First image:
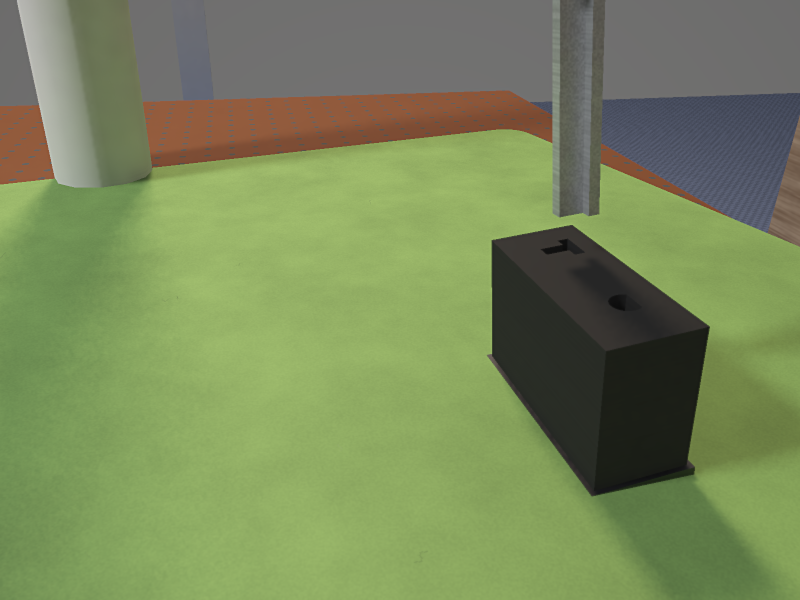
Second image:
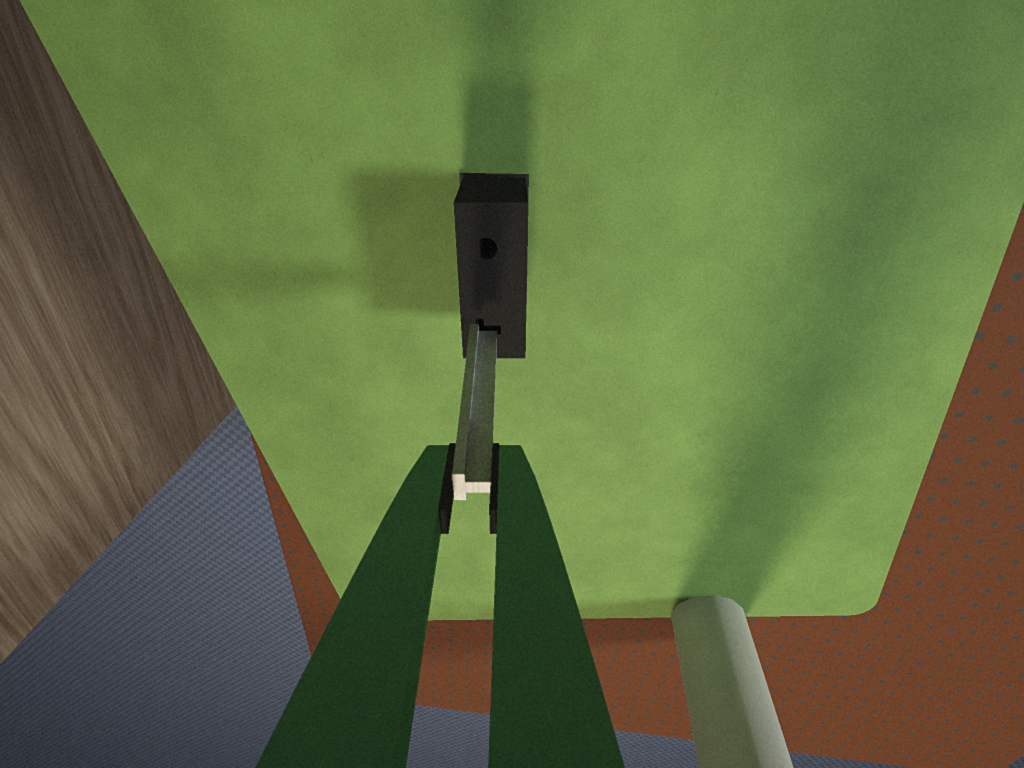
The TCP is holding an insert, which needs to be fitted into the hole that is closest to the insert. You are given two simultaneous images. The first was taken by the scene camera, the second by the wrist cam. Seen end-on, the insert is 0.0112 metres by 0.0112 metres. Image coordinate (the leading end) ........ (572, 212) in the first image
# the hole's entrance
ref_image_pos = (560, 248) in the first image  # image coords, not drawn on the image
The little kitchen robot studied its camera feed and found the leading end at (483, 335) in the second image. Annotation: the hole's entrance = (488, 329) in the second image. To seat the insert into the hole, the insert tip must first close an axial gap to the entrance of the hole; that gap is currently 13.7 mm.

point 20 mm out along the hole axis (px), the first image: (562, 188)
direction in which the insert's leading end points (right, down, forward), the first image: [0.09, 0.90, 0.42]
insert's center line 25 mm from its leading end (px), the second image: (481, 369)
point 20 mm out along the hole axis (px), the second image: (486, 351)
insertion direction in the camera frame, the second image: [0.00, -0.55, 0.84]
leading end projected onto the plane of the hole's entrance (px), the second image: (485, 321)
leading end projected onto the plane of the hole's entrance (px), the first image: (570, 253)

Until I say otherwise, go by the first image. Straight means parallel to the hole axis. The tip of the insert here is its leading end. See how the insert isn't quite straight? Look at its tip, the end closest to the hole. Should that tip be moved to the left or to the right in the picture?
Left

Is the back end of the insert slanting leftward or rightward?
It slants leftward.

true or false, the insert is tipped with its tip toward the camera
true

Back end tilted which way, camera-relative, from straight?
Away from the camera.

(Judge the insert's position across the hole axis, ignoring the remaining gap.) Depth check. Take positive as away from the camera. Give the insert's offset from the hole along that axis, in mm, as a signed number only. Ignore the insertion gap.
-3.2

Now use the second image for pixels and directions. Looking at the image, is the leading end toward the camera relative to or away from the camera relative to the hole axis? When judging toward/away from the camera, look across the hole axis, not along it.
toward

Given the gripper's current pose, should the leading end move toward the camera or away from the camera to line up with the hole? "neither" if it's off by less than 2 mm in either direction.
away
